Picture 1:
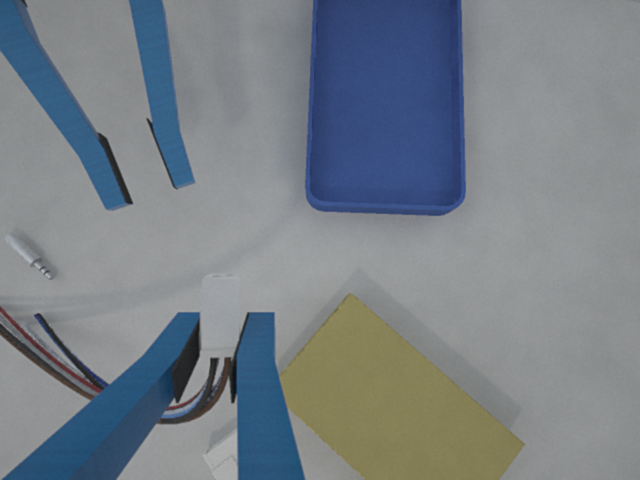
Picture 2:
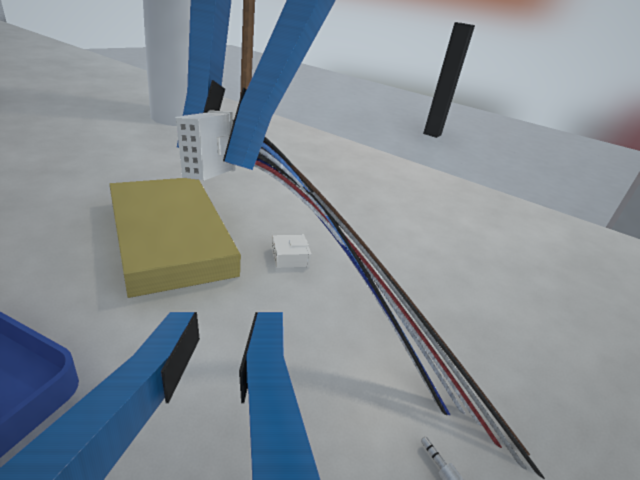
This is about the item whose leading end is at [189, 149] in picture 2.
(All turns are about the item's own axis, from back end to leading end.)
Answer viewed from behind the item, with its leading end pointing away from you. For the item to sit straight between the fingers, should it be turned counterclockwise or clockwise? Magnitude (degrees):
counterclockwise, 9.4°

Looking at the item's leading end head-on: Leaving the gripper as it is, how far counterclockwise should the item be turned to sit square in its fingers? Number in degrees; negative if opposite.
-9.4

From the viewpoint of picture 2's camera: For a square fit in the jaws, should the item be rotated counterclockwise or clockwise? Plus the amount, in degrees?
clockwise, 9.4°
